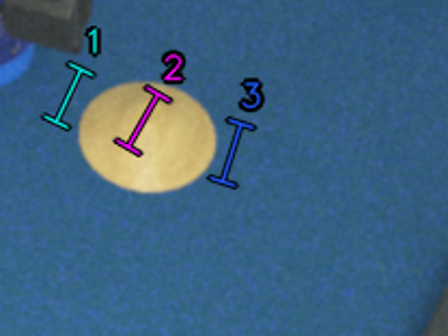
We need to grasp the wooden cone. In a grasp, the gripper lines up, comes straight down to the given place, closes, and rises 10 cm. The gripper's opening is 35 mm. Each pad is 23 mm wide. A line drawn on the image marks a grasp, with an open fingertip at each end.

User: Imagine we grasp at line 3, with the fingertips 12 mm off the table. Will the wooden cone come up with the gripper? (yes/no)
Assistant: no
